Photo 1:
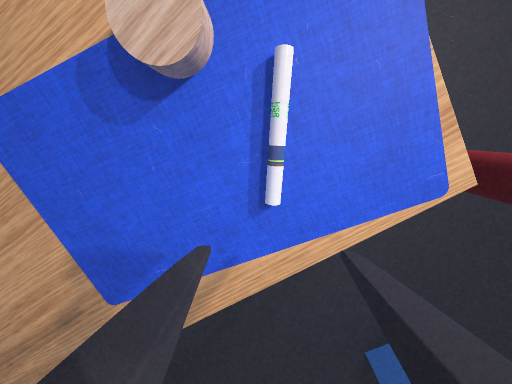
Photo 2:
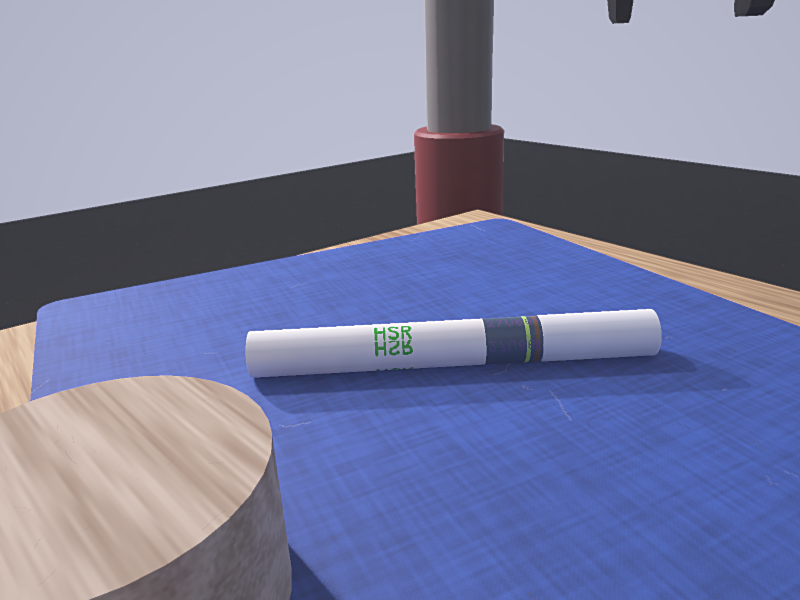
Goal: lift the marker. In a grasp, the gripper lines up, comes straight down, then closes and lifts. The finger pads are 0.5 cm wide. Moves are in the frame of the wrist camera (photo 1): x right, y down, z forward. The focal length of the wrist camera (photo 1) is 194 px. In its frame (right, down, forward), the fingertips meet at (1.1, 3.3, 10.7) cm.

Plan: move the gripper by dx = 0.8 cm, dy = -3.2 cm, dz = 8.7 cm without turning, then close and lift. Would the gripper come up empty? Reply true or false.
true
